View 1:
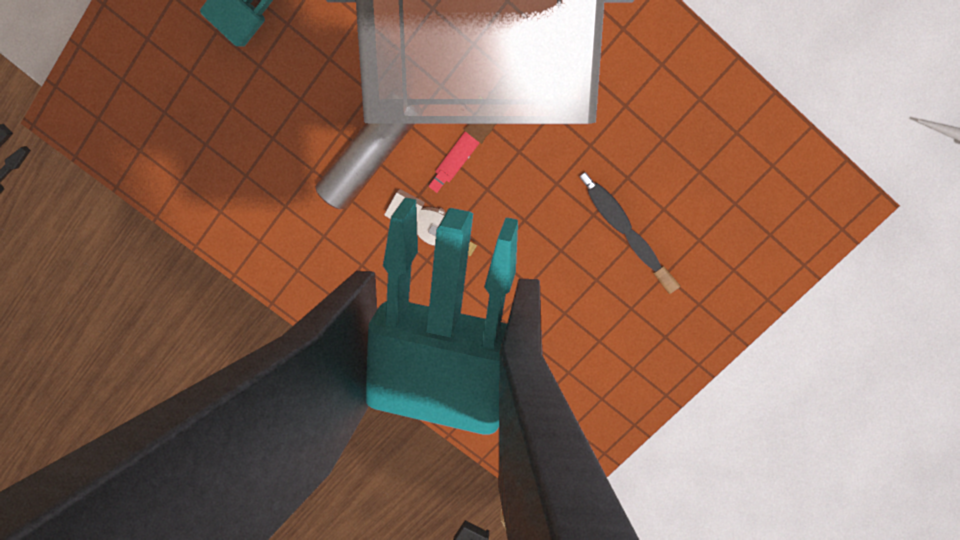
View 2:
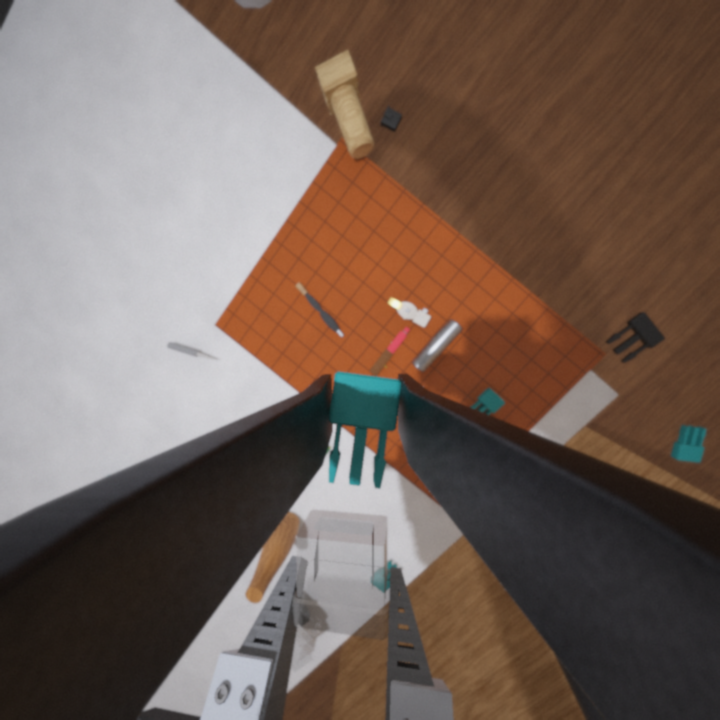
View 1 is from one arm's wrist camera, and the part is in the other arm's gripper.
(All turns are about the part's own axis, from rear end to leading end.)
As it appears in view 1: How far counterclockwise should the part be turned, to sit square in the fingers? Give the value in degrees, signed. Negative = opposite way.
4
